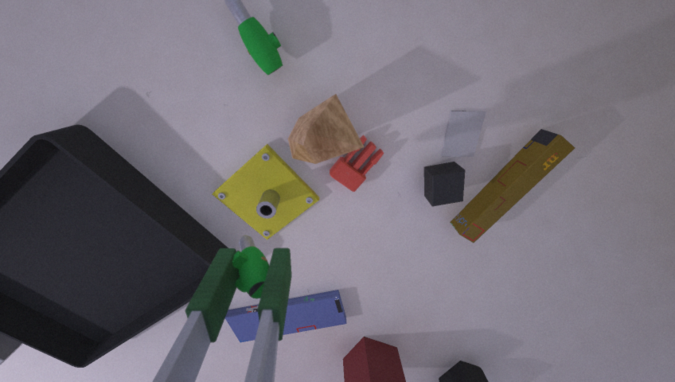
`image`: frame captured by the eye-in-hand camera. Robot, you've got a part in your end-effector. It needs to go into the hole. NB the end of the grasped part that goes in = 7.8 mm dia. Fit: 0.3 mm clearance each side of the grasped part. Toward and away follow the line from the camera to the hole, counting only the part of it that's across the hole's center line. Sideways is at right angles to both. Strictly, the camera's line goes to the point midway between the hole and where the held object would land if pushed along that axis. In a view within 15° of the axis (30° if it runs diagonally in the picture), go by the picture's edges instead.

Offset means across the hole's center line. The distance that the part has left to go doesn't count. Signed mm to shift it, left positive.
-6 mm
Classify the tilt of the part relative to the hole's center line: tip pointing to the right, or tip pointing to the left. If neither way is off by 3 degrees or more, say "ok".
left
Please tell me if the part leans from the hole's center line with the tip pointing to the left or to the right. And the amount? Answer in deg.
left, 22 degrees
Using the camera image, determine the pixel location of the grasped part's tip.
[244, 237]
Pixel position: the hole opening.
[266, 210]
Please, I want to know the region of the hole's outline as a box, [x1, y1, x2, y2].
[259, 205, 272, 215]
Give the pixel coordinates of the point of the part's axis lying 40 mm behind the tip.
[259, 286]
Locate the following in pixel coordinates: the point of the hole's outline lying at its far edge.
[264, 215]
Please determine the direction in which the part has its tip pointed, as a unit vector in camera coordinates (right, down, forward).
[-0.44, -0.46, 0.77]
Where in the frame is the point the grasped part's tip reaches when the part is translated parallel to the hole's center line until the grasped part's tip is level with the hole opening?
[256, 210]
